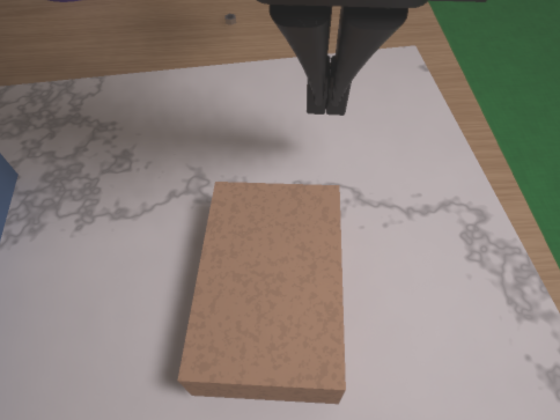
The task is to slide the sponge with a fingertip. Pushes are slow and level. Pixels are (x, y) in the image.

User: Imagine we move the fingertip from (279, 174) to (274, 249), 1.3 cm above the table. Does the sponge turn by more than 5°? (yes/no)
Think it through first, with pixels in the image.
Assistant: In the image, it goes mostly down.
The center of mass is at (271, 282).
The push's line passes through the center of mass.
Pushing down, through the center of mass, slides it with almost no turn.
Answer: no
